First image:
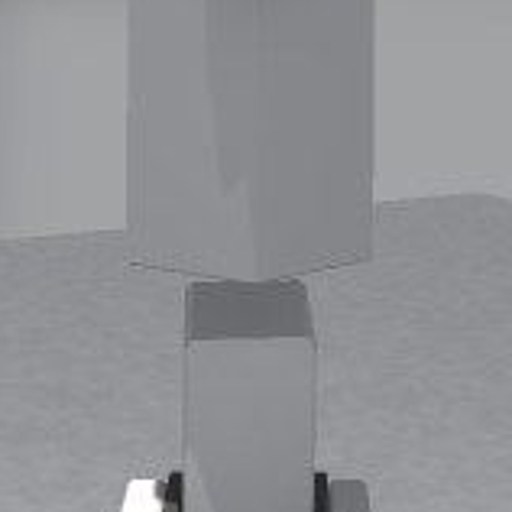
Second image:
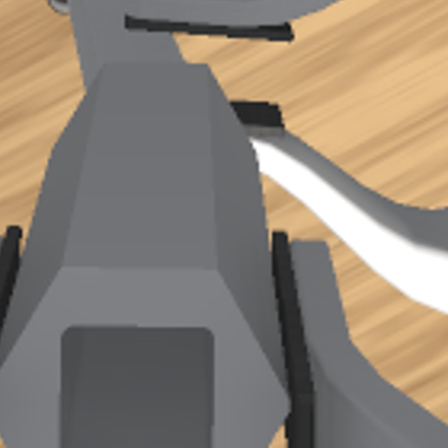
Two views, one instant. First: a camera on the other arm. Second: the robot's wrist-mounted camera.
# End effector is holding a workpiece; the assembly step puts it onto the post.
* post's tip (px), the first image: (248, 308)
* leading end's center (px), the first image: (247, 242)
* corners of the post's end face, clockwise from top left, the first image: (192, 281), (298, 279), (309, 336), (191, 340)
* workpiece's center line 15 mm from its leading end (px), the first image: (248, 90)
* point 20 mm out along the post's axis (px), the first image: (249, 115)
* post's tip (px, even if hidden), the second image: (148, 126)
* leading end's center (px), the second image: (154, 150)
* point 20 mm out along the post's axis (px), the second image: (171, 199)
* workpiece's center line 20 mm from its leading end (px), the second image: (148, 231)
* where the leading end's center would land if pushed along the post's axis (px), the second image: (147, 127)
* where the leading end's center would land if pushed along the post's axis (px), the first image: (246, 307)
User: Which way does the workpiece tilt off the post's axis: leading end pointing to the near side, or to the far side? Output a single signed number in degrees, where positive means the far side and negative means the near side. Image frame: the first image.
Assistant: -10
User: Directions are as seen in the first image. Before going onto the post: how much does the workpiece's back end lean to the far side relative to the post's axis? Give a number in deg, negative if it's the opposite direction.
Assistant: 10
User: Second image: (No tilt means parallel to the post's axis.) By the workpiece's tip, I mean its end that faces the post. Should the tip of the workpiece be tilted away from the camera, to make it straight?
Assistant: No
